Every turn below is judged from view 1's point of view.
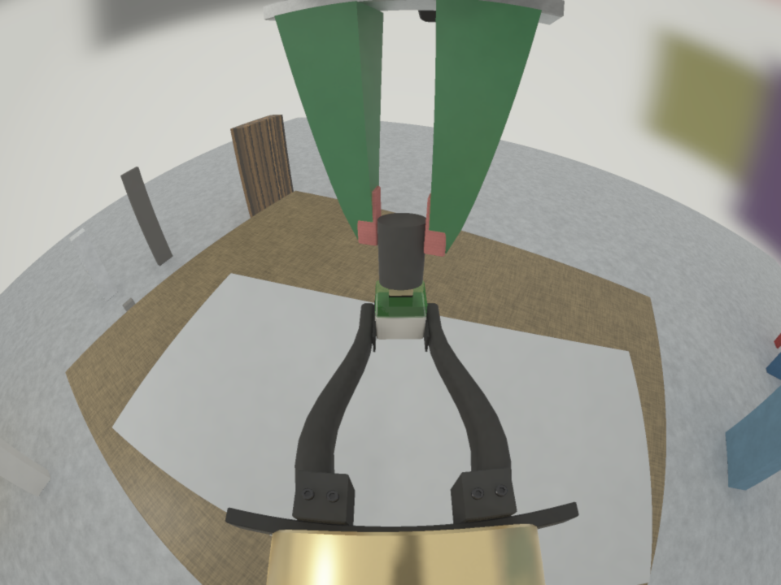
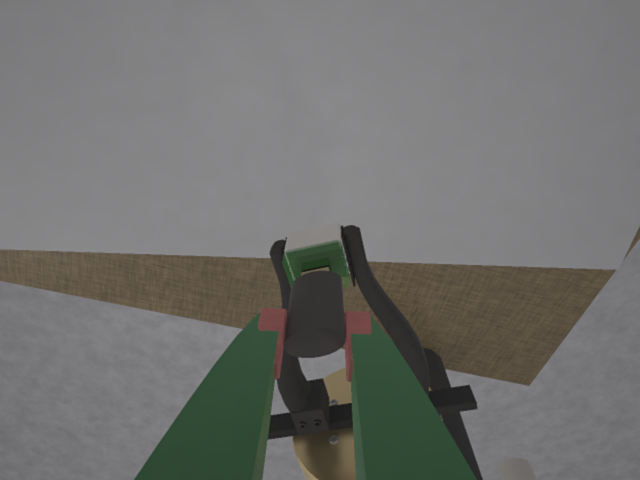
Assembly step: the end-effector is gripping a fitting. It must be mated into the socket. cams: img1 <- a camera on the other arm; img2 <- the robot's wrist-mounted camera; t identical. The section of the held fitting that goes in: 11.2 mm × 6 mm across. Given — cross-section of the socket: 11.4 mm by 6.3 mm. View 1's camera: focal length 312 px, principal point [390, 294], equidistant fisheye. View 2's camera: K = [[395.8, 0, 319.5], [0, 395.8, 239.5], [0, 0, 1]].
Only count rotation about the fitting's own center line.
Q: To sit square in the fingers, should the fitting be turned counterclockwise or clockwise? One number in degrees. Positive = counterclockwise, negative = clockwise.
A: -16
